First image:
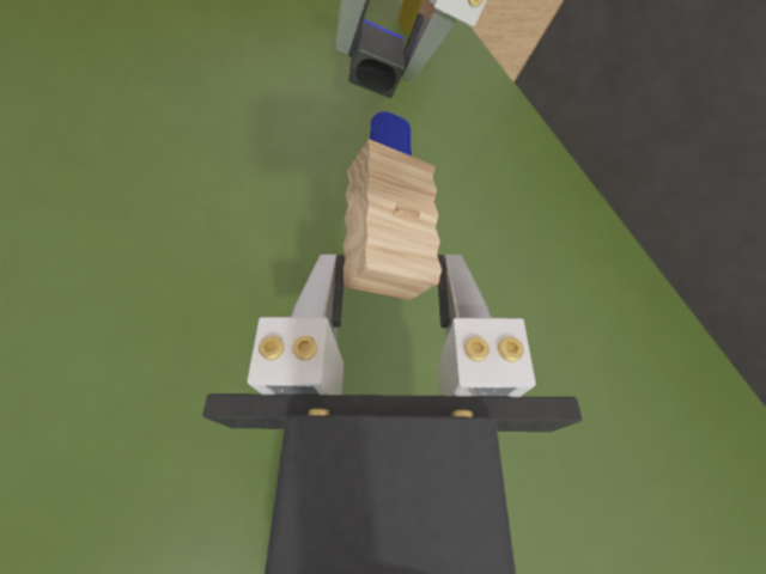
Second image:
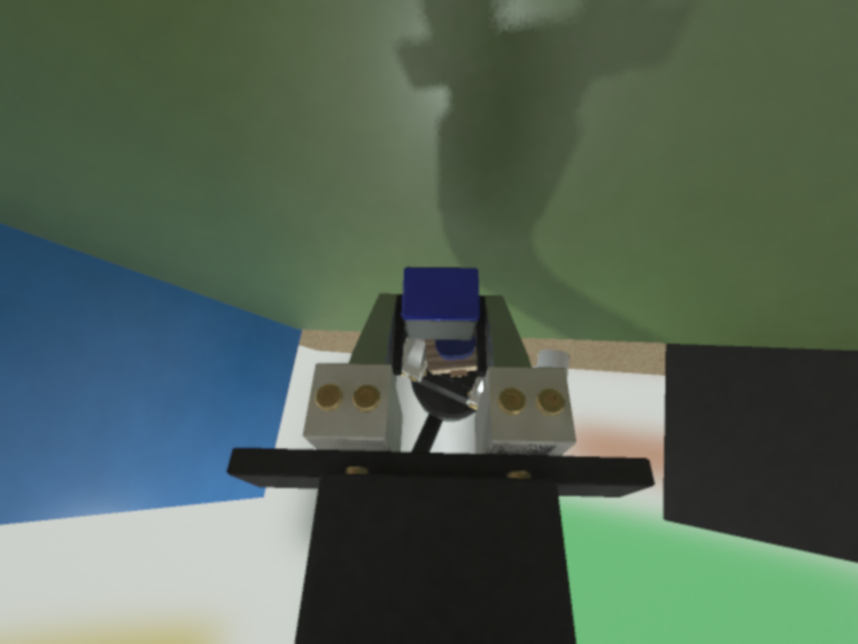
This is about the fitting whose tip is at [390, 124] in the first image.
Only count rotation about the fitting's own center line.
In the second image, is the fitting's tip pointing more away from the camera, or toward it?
toward
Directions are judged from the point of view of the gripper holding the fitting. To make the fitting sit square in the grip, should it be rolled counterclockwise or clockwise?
counterclockwise
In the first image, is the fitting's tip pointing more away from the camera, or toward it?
away
